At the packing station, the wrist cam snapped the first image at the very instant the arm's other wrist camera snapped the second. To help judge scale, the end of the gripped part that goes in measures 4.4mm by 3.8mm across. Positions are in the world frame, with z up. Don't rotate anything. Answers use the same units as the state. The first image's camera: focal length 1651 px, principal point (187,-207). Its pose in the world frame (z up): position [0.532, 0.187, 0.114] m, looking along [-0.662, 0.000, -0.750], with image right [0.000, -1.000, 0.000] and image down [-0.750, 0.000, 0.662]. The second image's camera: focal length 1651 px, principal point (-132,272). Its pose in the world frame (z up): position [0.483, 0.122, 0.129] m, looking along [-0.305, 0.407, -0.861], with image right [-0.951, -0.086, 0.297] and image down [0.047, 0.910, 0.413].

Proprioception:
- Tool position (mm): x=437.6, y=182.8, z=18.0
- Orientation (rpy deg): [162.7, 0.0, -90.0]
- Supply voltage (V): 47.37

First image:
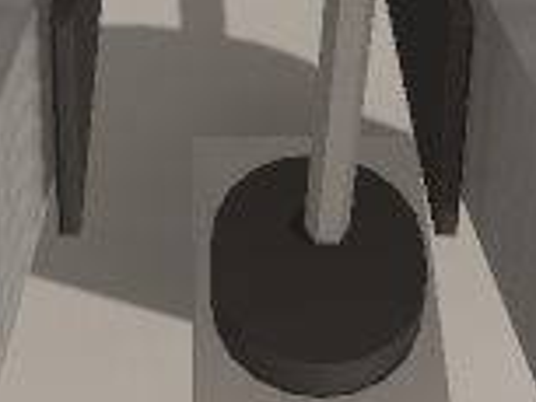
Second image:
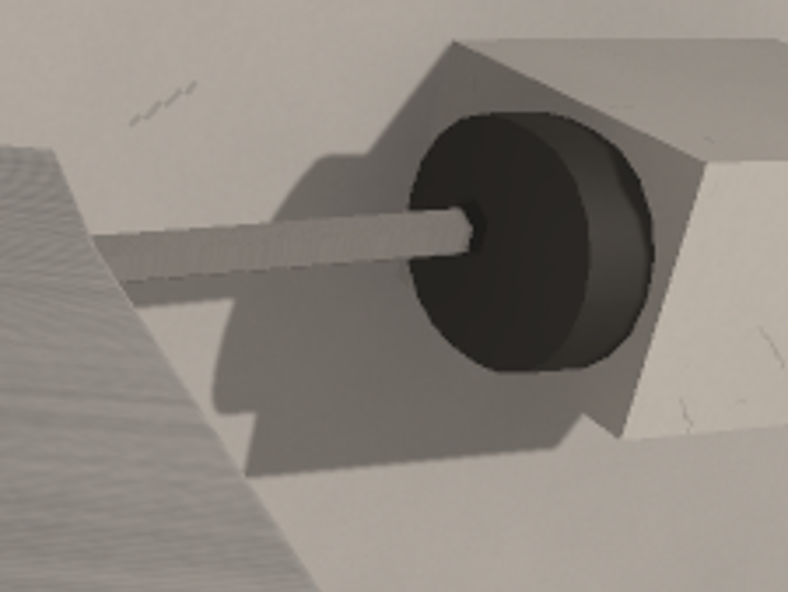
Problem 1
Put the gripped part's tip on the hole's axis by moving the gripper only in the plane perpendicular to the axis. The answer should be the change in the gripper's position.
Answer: x=0.0, y=0.8, z=-2.6
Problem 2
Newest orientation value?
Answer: [162.7, 0.0, -90.0]
